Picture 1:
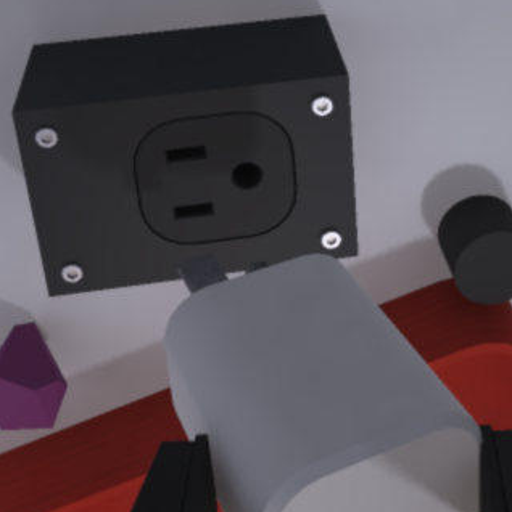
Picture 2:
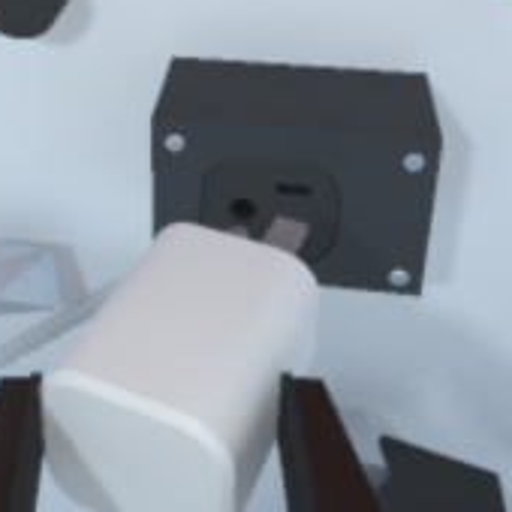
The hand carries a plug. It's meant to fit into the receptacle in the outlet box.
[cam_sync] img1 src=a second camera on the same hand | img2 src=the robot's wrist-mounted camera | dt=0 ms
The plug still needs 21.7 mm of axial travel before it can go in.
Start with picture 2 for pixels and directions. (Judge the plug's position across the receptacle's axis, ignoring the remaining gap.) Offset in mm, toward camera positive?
8 mm

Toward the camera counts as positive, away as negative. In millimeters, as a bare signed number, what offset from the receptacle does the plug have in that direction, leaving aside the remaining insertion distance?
8

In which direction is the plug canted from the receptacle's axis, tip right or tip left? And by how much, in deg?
Right, 17°

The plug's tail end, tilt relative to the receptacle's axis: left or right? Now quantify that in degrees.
Left, 17°
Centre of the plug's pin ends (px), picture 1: [225, 281]
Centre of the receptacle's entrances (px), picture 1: [216, 179]
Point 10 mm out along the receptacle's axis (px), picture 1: [218, 207]
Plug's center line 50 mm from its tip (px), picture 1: [349, 475]
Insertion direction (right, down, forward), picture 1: [-0.15, -0.39, 0.91]
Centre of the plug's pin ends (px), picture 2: [266, 241]
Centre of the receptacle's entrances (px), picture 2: [268, 212]
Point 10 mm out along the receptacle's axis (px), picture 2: [266, 239]
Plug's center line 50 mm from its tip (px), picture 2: [157, 422]
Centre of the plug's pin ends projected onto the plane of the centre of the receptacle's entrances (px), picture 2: [271, 182]
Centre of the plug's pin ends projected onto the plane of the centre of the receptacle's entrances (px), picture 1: [219, 215]

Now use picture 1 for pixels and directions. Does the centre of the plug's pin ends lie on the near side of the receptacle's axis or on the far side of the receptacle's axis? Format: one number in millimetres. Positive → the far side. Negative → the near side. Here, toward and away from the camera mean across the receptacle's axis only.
8

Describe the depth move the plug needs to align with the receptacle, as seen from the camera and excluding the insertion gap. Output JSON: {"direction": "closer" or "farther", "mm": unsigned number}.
{"direction": "closer", "mm": 8}
